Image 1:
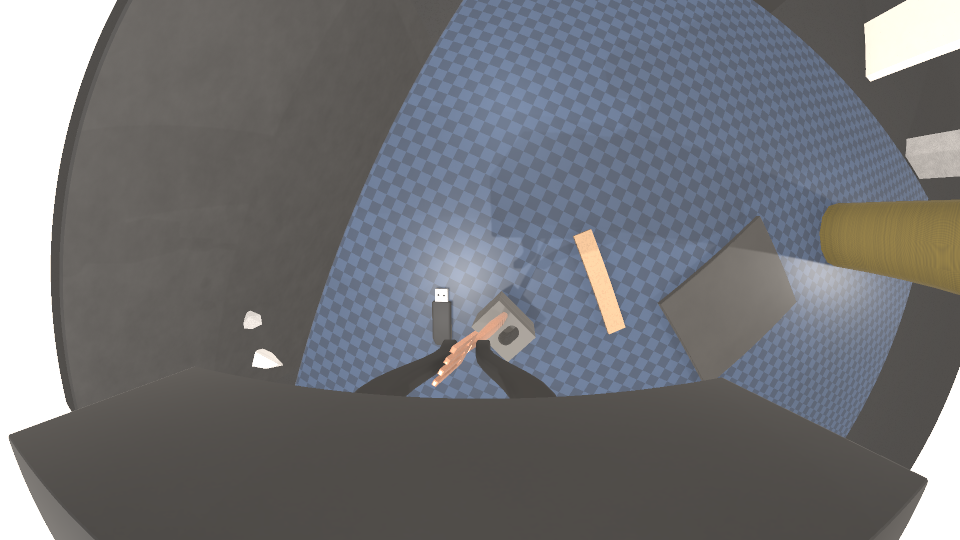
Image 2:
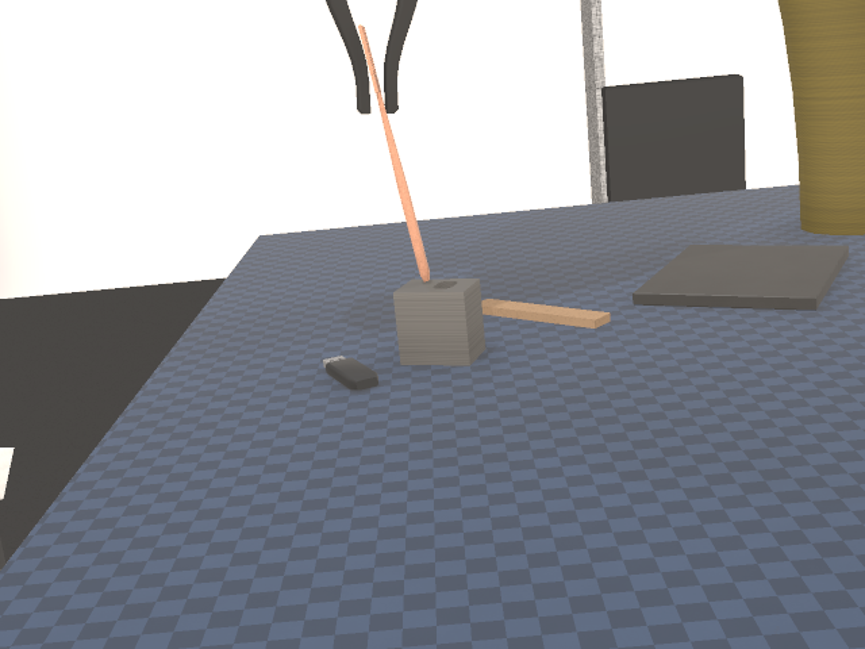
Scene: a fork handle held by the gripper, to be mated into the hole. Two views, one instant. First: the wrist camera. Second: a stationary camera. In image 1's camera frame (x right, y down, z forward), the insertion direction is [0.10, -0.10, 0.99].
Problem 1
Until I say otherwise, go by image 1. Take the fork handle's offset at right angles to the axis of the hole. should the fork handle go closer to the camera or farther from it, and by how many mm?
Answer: farther from the camera, 14 mm
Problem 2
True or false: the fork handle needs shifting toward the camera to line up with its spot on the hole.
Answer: False
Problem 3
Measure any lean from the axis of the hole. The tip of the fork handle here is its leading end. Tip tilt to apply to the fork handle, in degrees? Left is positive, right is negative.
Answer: +7°
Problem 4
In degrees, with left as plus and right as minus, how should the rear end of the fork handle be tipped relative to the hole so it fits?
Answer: -7°
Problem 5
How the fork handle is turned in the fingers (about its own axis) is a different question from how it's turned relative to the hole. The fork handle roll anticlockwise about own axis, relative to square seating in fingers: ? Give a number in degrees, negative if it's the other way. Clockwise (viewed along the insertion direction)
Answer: -29
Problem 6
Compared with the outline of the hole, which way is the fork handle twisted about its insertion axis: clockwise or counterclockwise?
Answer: It's twisted counterclockwise.
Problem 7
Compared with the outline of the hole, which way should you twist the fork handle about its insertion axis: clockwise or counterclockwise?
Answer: Twist it clockwise.
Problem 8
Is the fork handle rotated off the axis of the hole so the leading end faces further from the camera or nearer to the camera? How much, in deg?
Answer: 7° further
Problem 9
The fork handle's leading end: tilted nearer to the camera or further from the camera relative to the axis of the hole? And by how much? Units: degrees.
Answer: 7° further
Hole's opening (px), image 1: (508, 335)
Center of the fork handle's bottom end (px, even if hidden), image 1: (502, 318)
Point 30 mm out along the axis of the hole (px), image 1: (507, 348)
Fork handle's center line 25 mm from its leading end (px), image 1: (497, 323)
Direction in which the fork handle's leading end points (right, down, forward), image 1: [0.20, 0.04, 0.98]
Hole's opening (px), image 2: (445, 284)
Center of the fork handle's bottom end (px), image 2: (426, 280)
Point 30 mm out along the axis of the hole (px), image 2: (440, 233)
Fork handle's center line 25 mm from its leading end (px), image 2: (416, 239)
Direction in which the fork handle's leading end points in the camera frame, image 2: [0.25, 0.95, 0.18]
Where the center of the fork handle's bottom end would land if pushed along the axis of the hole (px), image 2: (427, 282)
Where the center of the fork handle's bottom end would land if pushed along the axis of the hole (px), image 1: (502, 318)
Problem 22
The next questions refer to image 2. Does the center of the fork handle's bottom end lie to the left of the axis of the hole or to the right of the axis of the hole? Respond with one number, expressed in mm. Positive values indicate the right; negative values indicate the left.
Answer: -10
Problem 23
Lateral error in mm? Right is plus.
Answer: -10 mm
